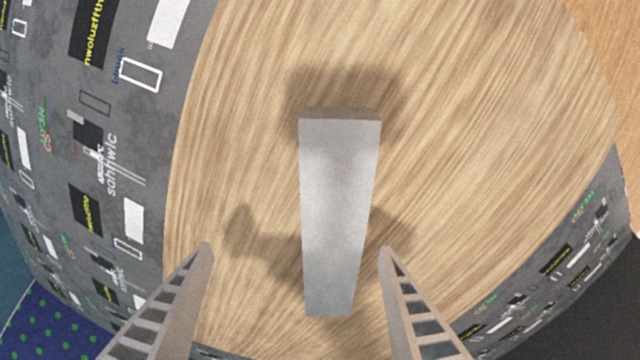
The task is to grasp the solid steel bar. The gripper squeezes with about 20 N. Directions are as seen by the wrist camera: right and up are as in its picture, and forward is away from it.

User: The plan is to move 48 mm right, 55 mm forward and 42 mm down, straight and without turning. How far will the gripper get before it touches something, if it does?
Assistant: All the way
